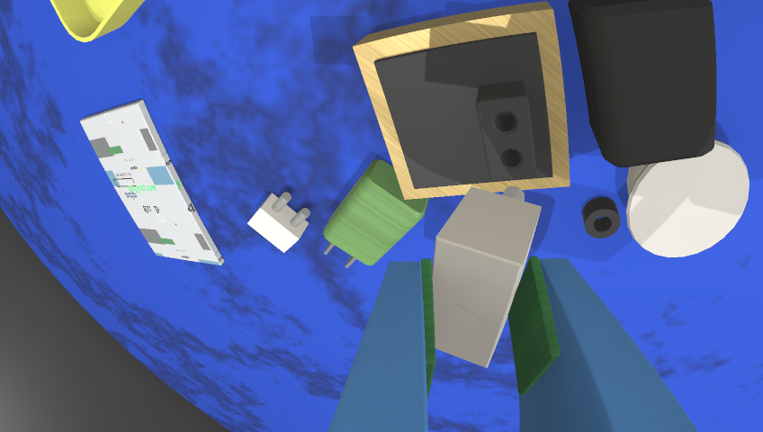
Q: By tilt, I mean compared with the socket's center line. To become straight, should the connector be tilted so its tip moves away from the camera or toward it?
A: It should be tilted so its tip moves toward the camera.
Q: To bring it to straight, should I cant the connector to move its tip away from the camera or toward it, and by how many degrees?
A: Tip toward the camera, 9°
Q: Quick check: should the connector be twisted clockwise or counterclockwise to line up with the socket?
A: counterclockwise
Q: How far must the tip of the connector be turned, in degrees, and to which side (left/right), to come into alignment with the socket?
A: 12 degrees, left
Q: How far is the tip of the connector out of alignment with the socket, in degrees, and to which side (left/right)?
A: 12 degrees, right
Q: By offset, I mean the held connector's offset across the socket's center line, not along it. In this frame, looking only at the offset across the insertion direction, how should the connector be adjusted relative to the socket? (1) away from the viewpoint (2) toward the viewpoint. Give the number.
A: 2
